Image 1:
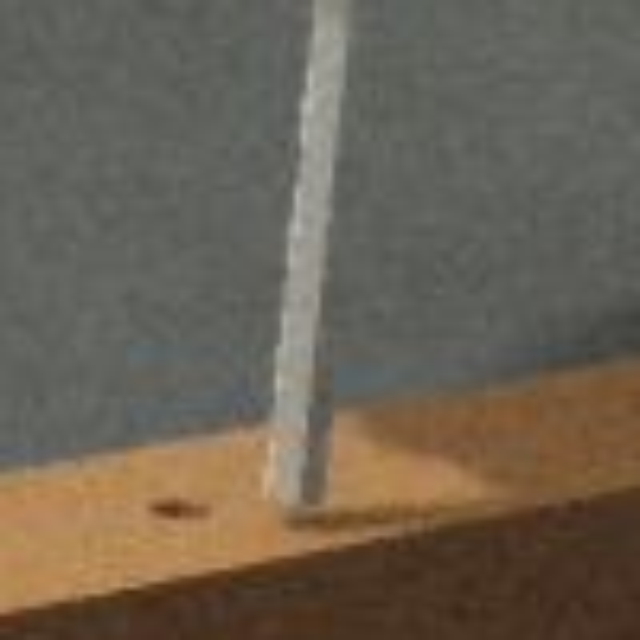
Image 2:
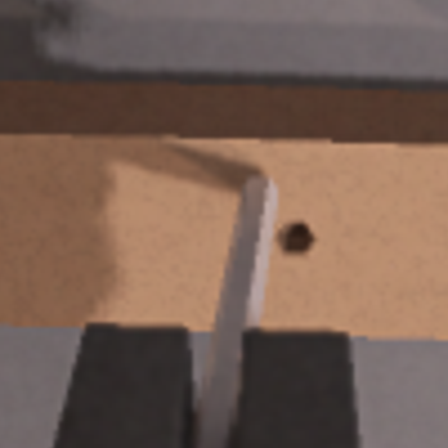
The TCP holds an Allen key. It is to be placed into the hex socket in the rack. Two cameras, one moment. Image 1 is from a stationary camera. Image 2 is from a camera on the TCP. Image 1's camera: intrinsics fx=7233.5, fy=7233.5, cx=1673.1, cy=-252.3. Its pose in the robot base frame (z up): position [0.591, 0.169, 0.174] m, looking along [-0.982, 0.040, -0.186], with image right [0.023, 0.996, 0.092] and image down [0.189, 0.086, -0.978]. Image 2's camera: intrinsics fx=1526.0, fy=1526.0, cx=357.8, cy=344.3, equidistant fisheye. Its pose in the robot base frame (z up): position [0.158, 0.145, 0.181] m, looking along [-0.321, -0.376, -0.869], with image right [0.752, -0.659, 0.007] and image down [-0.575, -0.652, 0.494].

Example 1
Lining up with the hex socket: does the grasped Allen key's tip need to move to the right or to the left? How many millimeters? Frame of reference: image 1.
left, 7.5 mm
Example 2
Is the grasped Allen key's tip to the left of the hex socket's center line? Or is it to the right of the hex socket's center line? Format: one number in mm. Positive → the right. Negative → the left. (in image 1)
7.5
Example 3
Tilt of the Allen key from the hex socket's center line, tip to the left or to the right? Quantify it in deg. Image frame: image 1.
left, 2°
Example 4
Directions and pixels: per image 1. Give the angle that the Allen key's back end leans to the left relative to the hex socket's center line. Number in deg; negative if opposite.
-2
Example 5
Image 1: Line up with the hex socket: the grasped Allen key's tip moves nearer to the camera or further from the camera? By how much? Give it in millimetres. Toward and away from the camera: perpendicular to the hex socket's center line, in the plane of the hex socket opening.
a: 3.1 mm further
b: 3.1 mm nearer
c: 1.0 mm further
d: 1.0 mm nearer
a
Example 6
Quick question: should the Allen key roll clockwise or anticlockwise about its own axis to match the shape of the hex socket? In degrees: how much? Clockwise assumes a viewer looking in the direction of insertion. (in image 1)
Hard to tell from this view: somewhere between 21° clockwise and 10° anticlockwise. A closer look or another angle would help.
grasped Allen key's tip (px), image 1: [293, 499]
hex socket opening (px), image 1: [184, 507]
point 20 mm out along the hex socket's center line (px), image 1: [199, 231]
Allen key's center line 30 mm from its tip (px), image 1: [336, 87]
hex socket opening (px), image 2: [294, 239]
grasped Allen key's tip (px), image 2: [260, 190]
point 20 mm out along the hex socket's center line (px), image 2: [288, 320]
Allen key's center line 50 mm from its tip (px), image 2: [223, 398]
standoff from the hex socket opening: 1.8 mm
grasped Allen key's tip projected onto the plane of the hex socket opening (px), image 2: [260, 184]
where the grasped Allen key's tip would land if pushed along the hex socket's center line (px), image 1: [292, 524]
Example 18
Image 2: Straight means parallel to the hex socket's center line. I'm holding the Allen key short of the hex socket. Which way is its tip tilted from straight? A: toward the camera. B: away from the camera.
B
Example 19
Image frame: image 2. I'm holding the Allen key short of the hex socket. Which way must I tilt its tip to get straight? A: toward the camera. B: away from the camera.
A
